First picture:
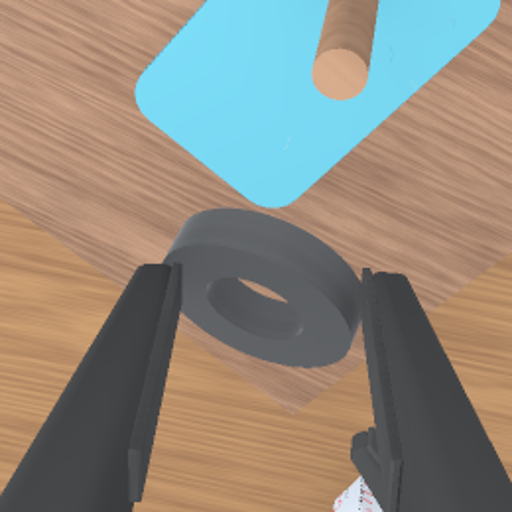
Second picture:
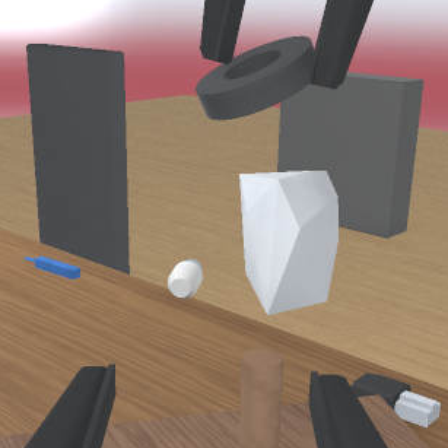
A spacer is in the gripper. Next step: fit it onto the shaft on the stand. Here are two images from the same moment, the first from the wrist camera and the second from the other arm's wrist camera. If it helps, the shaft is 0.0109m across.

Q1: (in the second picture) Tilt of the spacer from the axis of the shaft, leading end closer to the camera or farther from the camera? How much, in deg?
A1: farther, 10 degrees
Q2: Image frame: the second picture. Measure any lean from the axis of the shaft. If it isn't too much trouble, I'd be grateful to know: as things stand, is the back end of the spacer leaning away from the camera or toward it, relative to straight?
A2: Toward
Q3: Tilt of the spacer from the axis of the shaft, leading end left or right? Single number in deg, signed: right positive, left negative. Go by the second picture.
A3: 23
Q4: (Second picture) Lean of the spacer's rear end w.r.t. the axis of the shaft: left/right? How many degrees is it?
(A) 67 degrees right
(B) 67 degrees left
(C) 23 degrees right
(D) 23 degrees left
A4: D
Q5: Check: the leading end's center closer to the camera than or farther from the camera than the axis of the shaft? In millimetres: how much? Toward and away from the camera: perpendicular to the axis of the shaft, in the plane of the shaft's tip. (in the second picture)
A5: farther, 2.9 mm
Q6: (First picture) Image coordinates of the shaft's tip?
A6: (339, 74)
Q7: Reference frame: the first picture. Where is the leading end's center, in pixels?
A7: (271, 272)
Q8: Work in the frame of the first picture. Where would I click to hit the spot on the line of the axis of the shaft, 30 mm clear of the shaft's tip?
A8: (324, 151)
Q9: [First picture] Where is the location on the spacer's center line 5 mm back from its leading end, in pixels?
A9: (258, 300)
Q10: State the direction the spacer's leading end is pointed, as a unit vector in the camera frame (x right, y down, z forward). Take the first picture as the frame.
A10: [0.38, -0.76, 0.53]
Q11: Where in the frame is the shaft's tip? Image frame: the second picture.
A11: (262, 357)
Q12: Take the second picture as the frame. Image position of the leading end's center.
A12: (262, 91)
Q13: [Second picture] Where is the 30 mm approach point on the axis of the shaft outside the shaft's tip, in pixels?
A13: (267, 247)
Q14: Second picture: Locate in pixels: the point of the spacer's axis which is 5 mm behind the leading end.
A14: (254, 70)
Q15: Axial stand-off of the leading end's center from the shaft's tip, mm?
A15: 66.8 mm
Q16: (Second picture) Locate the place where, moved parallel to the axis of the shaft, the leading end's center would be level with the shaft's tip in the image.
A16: (251, 352)
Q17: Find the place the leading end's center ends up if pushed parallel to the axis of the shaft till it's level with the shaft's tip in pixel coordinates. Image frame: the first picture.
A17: (319, 69)
